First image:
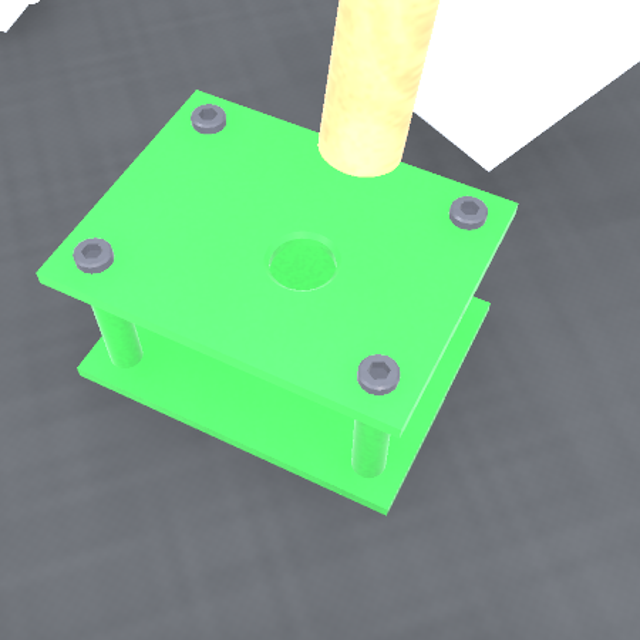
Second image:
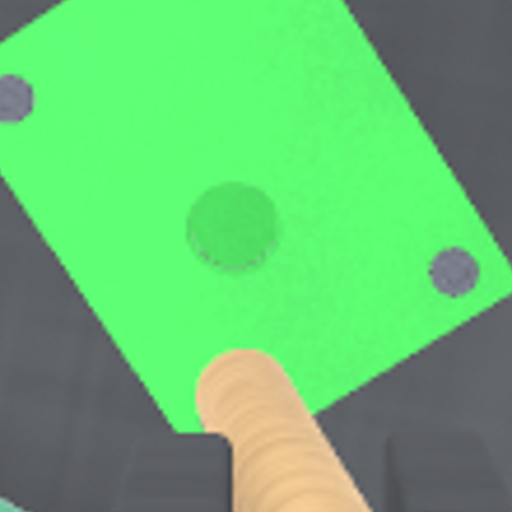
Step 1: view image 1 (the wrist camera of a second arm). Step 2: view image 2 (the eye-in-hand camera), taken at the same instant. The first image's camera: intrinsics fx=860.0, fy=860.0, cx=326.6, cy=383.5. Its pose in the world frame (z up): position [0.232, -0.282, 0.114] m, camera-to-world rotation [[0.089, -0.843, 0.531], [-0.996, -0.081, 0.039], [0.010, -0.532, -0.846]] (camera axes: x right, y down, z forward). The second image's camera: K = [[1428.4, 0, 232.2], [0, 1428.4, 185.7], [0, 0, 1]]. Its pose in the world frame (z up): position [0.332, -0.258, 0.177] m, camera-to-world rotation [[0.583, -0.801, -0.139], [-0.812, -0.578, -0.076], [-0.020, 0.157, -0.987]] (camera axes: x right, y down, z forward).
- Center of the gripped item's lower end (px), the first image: (359, 152)
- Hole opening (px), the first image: (302, 260)
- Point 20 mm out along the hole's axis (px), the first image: (300, 146)
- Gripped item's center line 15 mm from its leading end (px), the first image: (386, 15)
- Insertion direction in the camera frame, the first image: [-0.01, 0.53, 0.85]
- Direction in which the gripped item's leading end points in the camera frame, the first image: [-0.13, 0.60, 0.79]
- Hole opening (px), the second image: (233, 229)
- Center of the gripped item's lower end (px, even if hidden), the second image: (242, 393)
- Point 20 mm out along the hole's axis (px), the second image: (229, 268)
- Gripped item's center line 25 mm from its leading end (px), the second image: (288, 489)
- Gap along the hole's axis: 26.6 mm
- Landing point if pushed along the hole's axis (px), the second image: (245, 320)
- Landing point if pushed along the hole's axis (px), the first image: (350, 309)

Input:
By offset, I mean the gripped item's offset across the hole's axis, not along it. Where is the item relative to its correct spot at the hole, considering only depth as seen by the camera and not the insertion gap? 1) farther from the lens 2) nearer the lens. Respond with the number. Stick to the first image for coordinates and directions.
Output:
2

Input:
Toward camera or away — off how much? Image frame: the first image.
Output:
8.1 mm toward the camera.

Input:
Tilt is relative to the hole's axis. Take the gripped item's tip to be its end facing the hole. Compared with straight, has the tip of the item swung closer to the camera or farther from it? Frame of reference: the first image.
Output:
closer

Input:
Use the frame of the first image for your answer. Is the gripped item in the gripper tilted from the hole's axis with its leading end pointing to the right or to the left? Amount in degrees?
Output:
Left, 7°

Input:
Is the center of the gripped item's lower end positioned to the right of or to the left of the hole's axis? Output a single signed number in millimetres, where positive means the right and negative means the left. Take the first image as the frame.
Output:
6.4

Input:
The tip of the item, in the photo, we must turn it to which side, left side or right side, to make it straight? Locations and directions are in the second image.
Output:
right

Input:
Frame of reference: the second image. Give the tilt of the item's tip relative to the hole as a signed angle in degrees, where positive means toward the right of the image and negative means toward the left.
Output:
-9°
